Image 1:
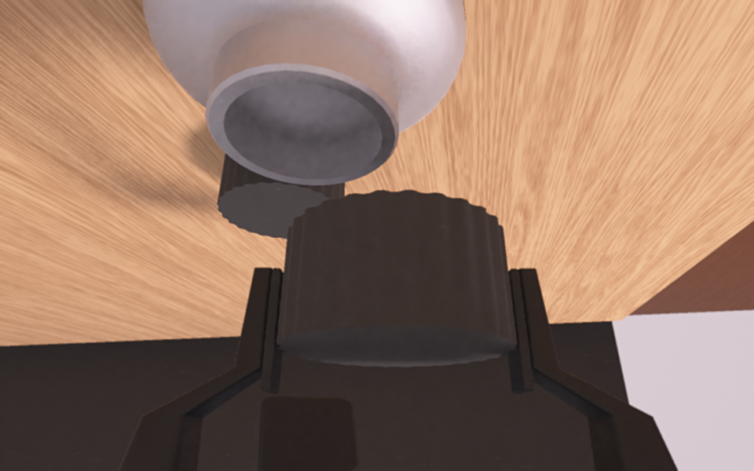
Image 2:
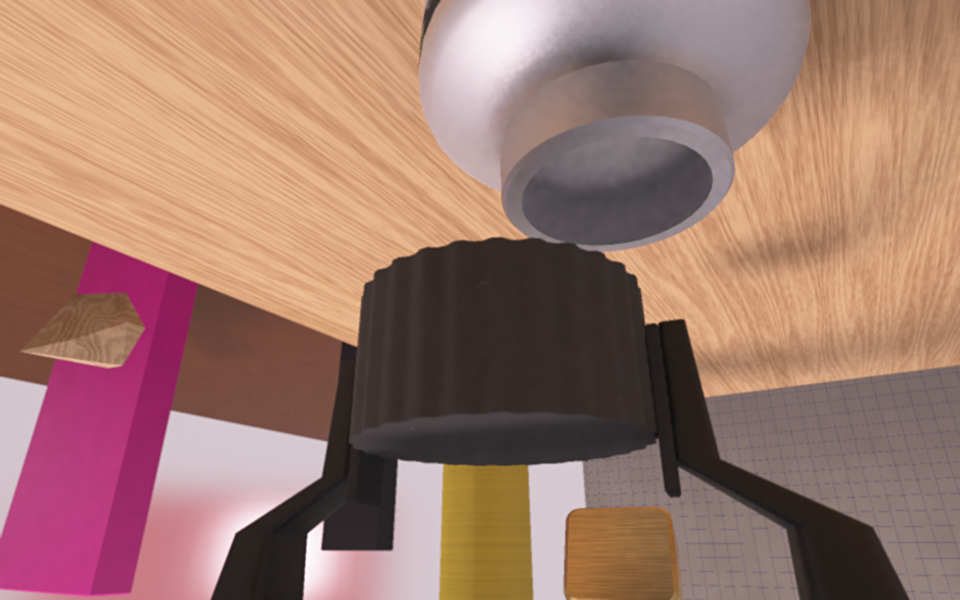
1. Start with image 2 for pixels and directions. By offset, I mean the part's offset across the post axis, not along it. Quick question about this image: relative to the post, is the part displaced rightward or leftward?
It's displaced leftward.

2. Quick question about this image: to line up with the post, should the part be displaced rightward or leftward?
It should be displaced rightward.

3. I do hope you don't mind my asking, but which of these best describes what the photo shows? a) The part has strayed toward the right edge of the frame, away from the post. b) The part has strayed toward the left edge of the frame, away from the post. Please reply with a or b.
b

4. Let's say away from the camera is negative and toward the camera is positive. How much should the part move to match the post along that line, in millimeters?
-4.3 mm

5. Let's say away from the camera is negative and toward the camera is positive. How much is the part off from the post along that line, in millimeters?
+4.3 mm
